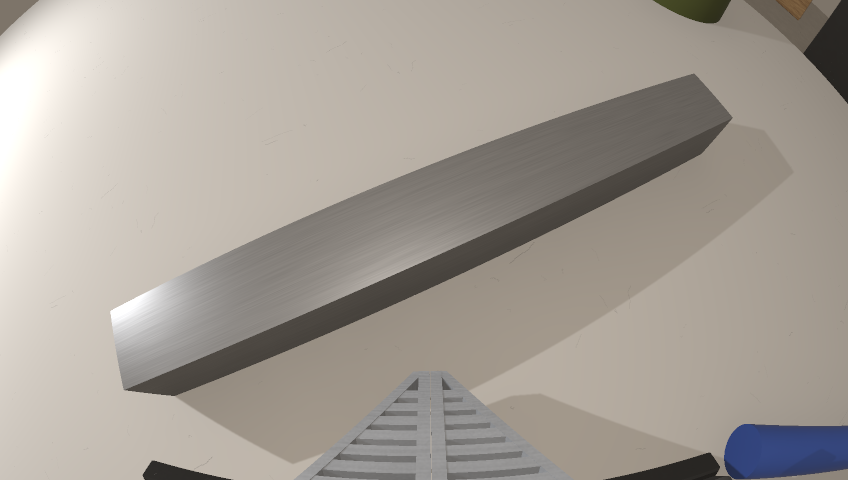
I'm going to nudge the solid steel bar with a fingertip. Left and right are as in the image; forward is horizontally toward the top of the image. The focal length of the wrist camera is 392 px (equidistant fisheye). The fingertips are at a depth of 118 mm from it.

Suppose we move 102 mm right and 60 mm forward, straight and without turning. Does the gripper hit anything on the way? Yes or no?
No
